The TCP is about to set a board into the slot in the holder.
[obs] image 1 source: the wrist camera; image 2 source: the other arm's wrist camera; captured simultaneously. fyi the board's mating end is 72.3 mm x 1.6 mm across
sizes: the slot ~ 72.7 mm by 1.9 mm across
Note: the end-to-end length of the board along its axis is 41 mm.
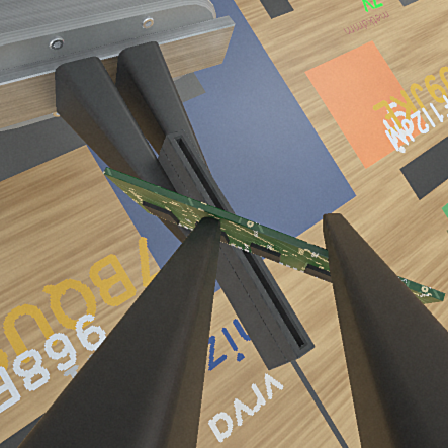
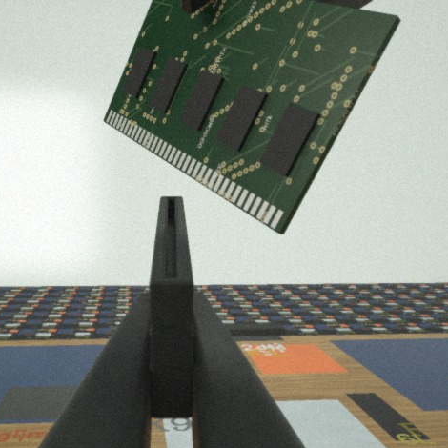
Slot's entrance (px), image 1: (237, 235)
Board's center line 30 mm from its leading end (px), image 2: (231, 43)

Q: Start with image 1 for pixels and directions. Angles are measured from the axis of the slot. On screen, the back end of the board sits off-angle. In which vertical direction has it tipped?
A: Down

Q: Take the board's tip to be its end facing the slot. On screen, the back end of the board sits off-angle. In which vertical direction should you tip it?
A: Up
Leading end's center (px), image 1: (269, 256)

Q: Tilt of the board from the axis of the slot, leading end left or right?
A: Right

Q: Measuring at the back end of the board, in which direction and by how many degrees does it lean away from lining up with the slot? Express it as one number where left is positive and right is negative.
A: +21°
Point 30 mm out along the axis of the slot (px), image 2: (171, 83)
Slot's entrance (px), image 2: (171, 224)
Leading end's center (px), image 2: (174, 166)

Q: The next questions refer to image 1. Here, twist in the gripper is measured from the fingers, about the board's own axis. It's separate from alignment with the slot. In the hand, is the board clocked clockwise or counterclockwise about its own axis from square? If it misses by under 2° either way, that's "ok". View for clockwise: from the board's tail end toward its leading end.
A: Clockwise
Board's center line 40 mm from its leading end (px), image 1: (267, 231)
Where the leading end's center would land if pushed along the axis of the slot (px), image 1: (254, 269)
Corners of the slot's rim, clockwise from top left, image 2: (168, 198), (174, 198), (177, 274), (165, 274)

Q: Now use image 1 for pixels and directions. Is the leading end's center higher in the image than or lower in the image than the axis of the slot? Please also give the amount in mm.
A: Lower, 10 mm

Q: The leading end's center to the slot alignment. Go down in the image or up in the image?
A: Up
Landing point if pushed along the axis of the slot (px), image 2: (174, 214)
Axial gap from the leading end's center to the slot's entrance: 12 mm

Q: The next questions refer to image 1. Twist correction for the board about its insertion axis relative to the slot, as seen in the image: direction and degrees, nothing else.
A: clockwise 38°
